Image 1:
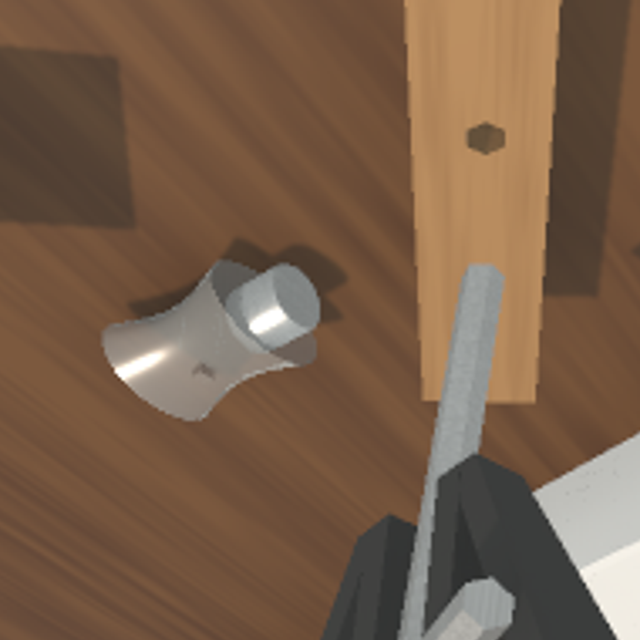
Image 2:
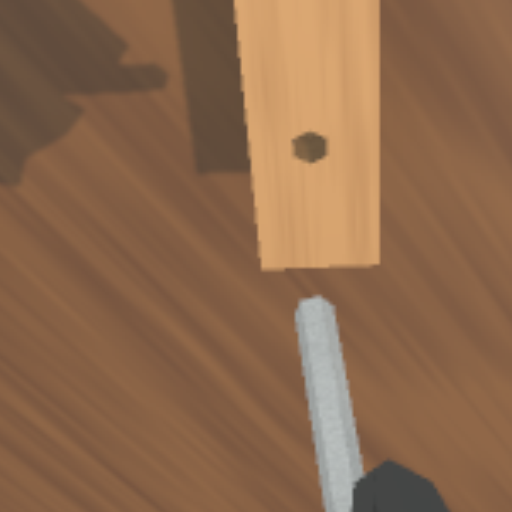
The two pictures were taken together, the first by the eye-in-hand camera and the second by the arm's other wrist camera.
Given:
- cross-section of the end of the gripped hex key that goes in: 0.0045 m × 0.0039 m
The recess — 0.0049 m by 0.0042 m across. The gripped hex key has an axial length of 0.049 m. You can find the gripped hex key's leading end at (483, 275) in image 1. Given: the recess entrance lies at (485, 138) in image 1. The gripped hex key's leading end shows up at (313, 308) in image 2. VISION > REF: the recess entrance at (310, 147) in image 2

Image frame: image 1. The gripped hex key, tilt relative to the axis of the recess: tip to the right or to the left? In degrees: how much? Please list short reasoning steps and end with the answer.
Tip at (483, 275)
20 mm back along its center line: (457, 431)
If it were straight, that would be at (479, 434)
The difference has a component of 21.6 px to the left
At about 10.7 px/mm, that's 21.6 / 10.7 = 2.0 mm
Its back end leans asin(2.0 / 20) = 6° that way, so its tip points to the right
So: right, 6°

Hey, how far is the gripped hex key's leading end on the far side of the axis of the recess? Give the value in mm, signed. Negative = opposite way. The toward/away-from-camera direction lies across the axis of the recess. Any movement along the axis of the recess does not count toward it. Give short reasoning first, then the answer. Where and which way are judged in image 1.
Image 1: tip at (483, 275), recess at (485, 138)
Image 2: tip at (313, 308), recess at (310, 147)
Let g be the gap along the axis, d the offset away from image 1's camera, and s the offset to the right in image 1
s ≈ 0.1 mm
In image 1 it looks 13.4 mm out along the axis: 0.67 g + 0.74 d = 13.4
In image 2 it looks 17.5 mm out along the axis: 0.6 g - 0.8 d + 0.01 s = 17.5
Solving: g = 24.2 mm, d = -3.8 mm
So: -3.8

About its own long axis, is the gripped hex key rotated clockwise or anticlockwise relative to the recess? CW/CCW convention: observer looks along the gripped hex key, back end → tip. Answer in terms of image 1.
clockwise

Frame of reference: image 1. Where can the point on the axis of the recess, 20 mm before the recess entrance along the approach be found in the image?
(482, 269)

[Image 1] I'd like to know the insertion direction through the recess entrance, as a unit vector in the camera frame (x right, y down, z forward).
[0.04, -0.83, 0.55]

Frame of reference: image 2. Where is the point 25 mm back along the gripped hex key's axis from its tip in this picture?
(342, 482)

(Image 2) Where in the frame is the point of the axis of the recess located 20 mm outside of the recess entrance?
(312, 258)

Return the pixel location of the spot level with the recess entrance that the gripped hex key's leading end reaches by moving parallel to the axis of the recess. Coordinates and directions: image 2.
(310, 172)

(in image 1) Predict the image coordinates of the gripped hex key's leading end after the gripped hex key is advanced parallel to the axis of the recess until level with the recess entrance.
(487, 113)
